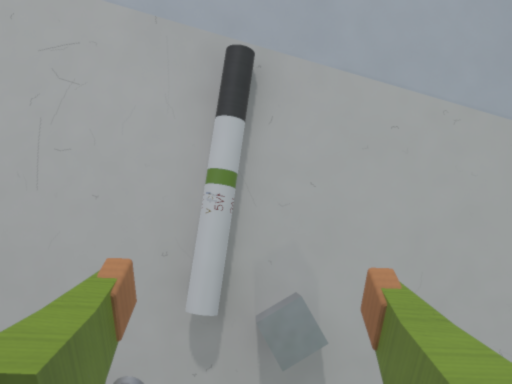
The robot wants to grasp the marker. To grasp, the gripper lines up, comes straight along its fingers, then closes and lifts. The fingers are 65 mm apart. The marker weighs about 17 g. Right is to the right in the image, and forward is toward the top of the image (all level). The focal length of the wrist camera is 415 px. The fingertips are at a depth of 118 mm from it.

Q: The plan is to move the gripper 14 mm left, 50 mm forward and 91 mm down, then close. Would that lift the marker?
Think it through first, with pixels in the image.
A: Open fingertips: (159, 172) and (284, 177)
Their height above the table: 9 mm
Way in: clear.
The fingers overlap it by 13 mm from their tips.
Width at the pads: 15 mm
Once gripped, the pads press on it about 5° from head-on.
Weight: about 17 g
Center of mass: (222, 174)
The pads can hold that.
Answer: Yes.
